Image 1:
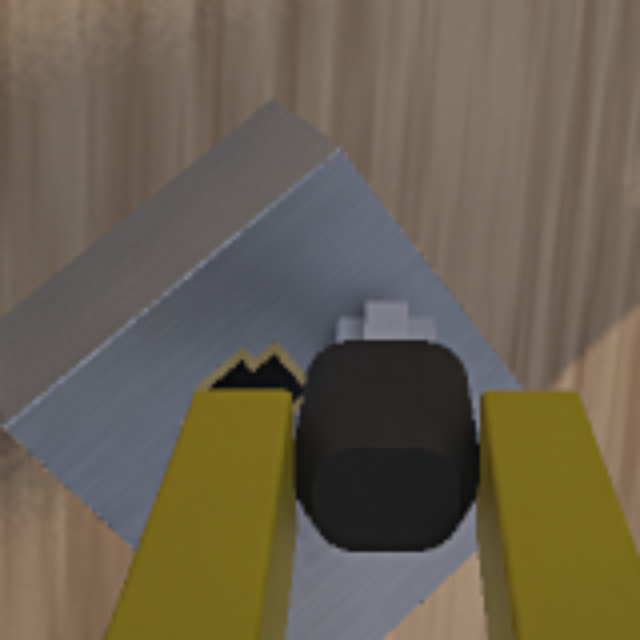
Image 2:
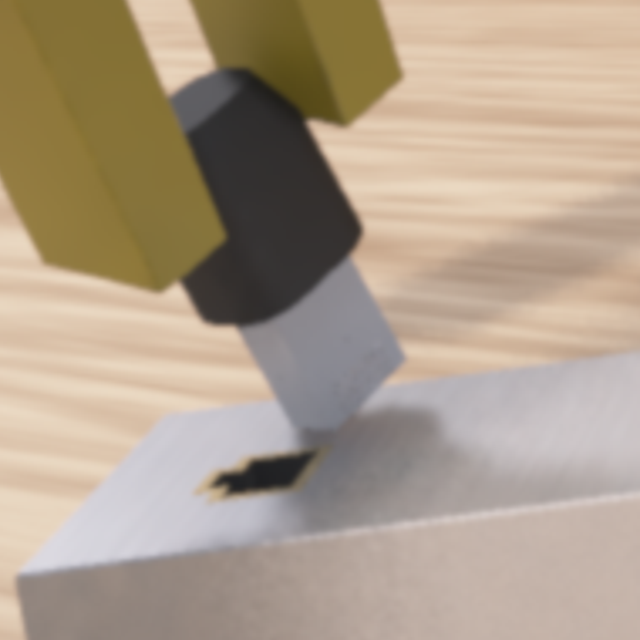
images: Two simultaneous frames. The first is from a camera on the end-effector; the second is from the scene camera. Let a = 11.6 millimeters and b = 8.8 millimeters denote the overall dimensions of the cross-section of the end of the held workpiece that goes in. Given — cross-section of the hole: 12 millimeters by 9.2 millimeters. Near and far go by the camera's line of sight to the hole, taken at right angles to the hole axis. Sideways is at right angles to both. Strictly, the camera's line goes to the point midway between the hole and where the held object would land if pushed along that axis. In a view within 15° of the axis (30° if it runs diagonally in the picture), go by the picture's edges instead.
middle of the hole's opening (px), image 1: (252, 405)
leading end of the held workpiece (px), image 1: (386, 343)
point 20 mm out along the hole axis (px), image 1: (297, 491)
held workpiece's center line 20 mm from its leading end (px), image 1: (386, 418)
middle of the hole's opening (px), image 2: (270, 473)
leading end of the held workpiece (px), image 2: (351, 394)
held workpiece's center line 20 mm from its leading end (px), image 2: (262, 236)
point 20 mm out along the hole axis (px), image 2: (235, 275)
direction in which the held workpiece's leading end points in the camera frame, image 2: [0.37, 0.85, 0.37]
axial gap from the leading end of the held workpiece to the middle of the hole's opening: 2 mm
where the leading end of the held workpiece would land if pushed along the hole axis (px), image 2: (354, 415)
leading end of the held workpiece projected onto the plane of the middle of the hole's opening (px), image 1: (380, 336)

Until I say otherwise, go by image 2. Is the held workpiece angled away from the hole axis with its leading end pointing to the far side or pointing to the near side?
far side

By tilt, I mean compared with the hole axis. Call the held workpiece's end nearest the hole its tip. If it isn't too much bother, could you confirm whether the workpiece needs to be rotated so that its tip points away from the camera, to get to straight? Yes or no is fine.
No

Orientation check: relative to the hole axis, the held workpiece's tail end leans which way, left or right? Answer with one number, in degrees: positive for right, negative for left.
-17

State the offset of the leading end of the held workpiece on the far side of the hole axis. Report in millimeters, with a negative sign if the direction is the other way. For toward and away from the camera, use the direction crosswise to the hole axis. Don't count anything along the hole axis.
15

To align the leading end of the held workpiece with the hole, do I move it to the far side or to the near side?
near side

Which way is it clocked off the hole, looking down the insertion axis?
Clockwise

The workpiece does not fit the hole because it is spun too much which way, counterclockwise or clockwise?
clockwise

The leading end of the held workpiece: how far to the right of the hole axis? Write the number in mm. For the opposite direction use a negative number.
9
